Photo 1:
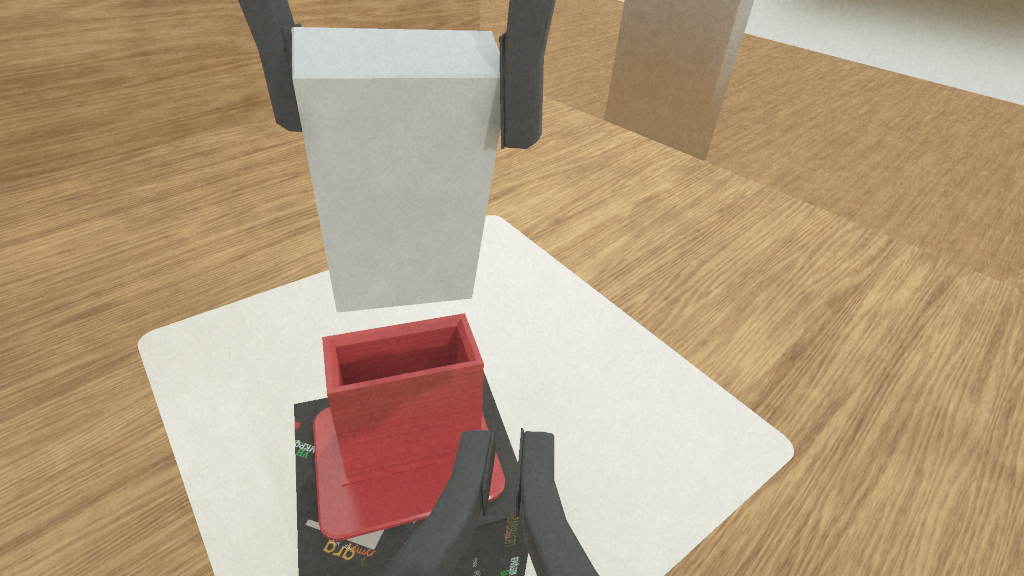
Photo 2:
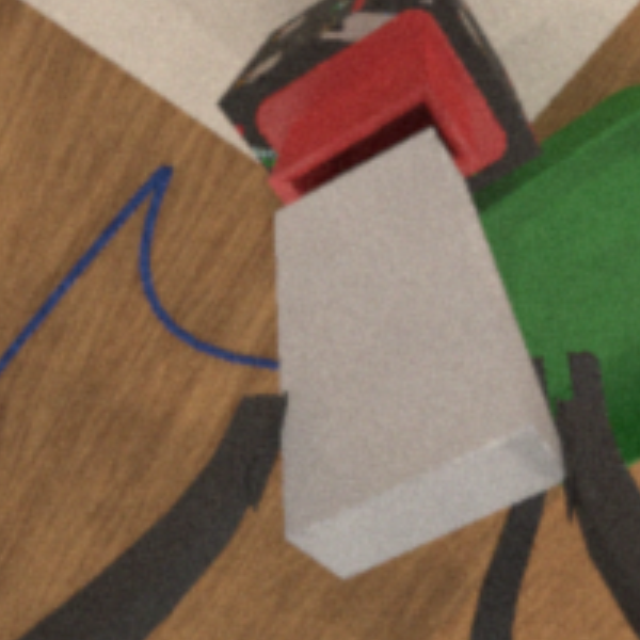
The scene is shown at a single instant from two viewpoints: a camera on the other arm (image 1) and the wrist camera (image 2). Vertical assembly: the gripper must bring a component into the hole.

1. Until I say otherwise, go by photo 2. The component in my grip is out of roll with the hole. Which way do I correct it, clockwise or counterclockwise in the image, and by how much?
Counterclockwise, by 3°.
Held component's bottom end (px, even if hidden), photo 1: (403, 284)
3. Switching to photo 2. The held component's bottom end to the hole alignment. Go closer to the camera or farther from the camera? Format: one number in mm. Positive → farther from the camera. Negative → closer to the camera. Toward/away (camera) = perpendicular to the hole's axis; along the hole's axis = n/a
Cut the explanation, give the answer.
4.7
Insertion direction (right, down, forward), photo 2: [-0.02, -0.41, 0.91]
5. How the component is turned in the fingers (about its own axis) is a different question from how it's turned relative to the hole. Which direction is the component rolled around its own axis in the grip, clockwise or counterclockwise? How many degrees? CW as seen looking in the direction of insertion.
25 degrees counterclockwise
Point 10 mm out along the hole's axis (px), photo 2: (371, 186)
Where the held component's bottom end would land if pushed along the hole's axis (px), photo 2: (374, 155)
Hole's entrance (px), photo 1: (401, 350)
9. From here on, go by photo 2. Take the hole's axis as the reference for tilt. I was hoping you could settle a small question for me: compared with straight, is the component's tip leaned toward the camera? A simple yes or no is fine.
Yes
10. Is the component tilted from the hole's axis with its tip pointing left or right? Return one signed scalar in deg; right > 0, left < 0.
-11
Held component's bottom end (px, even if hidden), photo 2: (369, 194)
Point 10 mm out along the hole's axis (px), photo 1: (399, 329)
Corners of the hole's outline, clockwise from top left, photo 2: (287, 185), (423, 102), (459, 158), (326, 236)
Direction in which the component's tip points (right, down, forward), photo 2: [-0.17, -0.60, 0.78]
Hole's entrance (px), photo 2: (373, 172)
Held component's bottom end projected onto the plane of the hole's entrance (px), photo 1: (408, 340)
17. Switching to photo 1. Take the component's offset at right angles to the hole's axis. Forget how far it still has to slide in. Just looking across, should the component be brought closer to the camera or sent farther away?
closer
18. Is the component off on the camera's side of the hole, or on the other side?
the other side
